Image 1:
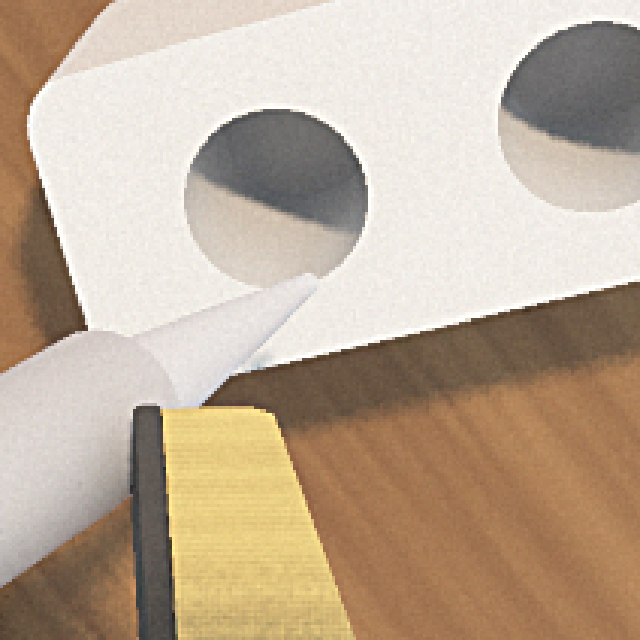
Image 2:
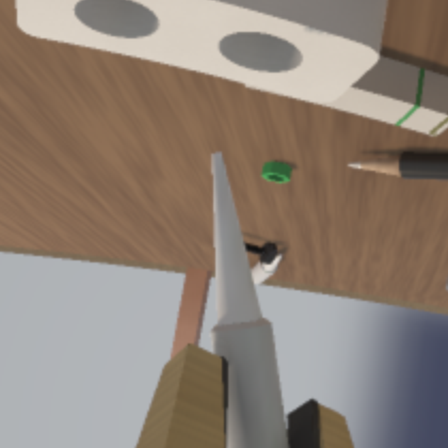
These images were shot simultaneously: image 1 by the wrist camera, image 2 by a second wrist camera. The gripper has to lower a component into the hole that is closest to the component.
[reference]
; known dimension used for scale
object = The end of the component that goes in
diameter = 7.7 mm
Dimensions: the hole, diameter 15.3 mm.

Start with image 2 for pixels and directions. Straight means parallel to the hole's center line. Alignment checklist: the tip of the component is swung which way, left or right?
left
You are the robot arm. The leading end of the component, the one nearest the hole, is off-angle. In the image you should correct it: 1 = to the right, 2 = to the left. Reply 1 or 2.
1
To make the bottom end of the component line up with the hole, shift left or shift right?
Right
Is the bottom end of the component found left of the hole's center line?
Yes
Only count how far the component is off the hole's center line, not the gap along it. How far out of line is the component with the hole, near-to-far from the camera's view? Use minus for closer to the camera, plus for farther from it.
-1.9 mm
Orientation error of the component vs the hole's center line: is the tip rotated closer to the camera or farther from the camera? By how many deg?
10 degrees closer
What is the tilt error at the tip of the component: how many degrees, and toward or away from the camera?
10° toward the camera
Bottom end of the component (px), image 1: [309, 283]
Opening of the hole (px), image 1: [275, 200]
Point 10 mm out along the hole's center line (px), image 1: [264, 236]
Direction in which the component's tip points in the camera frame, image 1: [0.52, -0.37, 0.77]
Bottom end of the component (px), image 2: [216, 153]
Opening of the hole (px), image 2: [260, 52]
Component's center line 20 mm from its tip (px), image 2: [232, 269]
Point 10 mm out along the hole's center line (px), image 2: [250, 101]
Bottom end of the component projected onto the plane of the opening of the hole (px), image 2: [240, 44]
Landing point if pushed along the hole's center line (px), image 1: [327, 202]
